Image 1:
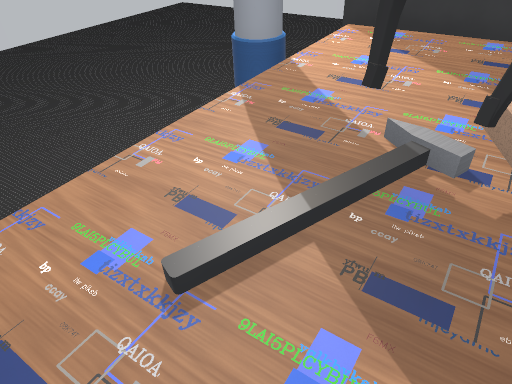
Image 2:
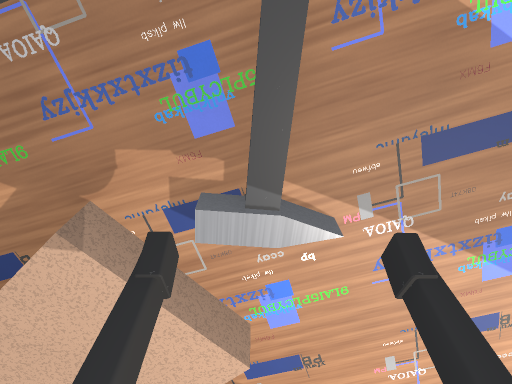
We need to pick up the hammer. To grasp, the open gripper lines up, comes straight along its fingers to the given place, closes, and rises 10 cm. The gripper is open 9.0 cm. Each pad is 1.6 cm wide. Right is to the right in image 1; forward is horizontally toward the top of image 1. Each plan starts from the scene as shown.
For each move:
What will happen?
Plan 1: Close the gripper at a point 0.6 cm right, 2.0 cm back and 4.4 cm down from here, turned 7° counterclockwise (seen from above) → It's held firmly, and lifts cleanly.
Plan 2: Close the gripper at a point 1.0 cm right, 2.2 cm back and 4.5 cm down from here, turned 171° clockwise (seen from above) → It's held firmly, and lifts cleanly.
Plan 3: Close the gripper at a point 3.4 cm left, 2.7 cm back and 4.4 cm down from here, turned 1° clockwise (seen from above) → It's held firmly, and lifts cleanly.
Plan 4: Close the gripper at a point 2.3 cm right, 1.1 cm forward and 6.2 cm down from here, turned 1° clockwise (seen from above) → A finger hits the table on the way in.
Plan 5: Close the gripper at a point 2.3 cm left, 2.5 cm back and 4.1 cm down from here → It's held firmly, and lifts cleanly.
